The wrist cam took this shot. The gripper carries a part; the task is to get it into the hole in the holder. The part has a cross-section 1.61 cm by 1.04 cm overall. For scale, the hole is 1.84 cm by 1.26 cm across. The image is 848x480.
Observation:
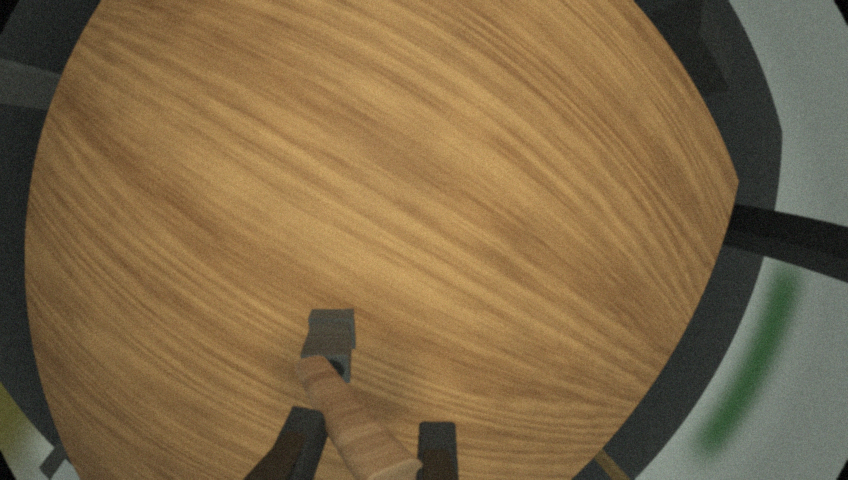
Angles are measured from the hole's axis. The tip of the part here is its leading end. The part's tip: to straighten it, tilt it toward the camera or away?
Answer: Toward, by 18°.

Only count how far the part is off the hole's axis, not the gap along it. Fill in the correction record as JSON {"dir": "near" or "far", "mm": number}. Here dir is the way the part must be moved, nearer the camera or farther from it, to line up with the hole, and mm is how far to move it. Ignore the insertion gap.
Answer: {"dir": "far", "mm": 3.2}

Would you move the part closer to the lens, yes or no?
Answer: No

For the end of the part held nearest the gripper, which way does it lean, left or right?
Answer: right

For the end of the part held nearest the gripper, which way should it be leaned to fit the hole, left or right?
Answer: left

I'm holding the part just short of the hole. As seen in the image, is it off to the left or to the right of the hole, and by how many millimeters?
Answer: To the left, 6.6 mm

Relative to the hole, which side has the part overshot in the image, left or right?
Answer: Left
